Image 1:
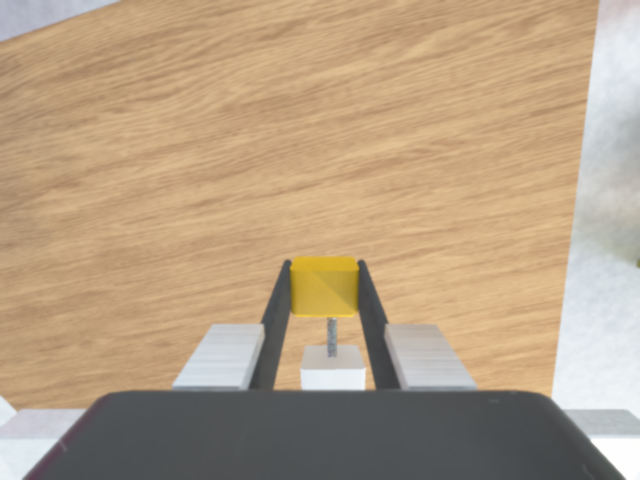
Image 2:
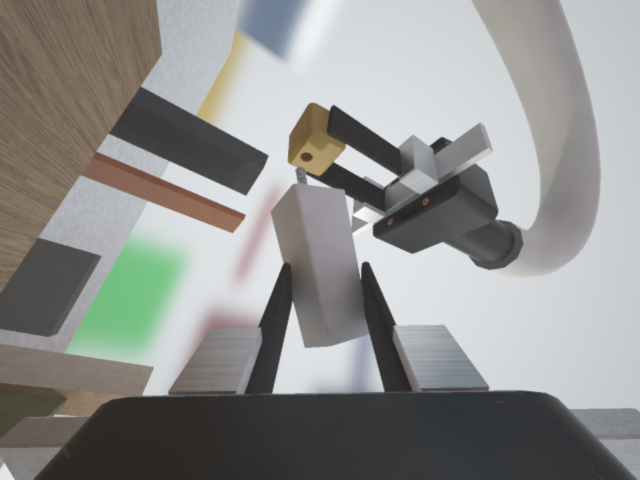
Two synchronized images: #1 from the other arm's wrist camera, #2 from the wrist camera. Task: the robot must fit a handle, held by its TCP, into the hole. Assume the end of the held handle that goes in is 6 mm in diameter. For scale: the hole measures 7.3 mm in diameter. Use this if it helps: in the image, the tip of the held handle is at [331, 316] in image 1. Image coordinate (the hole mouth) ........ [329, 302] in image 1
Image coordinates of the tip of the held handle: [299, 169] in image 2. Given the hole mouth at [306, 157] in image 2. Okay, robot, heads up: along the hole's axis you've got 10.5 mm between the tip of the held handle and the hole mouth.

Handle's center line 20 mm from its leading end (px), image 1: [332, 352]
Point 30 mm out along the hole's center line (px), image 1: [329, 351]
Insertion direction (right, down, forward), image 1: [0.00, -0.98, -0.19]
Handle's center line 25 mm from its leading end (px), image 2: [307, 206]
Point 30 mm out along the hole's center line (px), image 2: [305, 196]
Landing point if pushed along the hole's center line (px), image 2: [300, 156]
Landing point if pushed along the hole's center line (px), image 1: [331, 299]

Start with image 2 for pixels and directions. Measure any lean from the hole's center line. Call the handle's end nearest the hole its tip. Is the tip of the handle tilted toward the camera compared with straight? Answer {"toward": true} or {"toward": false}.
{"toward": true}

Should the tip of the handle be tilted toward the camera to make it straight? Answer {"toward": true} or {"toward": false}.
{"toward": false}

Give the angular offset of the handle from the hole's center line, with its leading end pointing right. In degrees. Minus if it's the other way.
-12

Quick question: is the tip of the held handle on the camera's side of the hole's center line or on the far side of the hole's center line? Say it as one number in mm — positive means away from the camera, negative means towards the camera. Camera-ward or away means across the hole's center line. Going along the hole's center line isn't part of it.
-0.5

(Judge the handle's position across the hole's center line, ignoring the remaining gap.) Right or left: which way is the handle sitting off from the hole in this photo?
left

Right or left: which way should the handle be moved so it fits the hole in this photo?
right

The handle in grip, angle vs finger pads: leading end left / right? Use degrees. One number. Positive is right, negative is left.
-11

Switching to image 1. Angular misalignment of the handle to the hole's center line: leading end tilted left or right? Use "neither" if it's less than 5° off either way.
neither

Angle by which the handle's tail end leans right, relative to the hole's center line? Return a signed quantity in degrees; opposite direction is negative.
1
